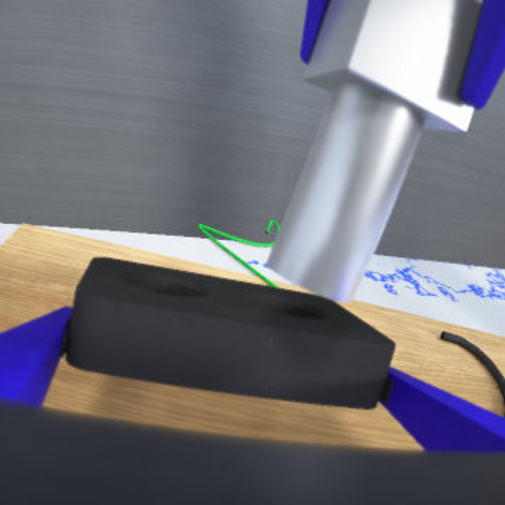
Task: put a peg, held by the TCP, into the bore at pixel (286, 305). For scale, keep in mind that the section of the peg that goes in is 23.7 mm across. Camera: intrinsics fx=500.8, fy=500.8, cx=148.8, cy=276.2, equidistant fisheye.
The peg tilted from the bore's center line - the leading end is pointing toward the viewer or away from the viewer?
Away
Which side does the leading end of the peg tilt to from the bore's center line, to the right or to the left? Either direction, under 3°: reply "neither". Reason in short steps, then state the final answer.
Leading end at (309, 281)
50 mm back along its center line: (383, 92)
If it were straight, that would be at (347, 84)
The difference has a component of 35.8 px to the right
At about 4.04 px/mm, that's 35.8 / 4.04 = 8.9 mm
Its rear end leans asin(8.9 / 50) = 10° that way, so its leading end points to the left
So: Left
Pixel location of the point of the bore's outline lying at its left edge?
(249, 296)
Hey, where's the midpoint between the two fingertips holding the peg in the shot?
(383, 80)
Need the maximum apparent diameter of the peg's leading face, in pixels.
94
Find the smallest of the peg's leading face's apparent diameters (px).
17
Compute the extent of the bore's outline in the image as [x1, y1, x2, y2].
[249, 294, 324, 317]
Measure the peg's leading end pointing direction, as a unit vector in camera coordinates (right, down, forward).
[-0.33, 0.90, 0.29]
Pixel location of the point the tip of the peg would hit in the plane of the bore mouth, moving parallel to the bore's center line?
(293, 344)
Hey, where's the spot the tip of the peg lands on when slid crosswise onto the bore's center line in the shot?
(297, 258)
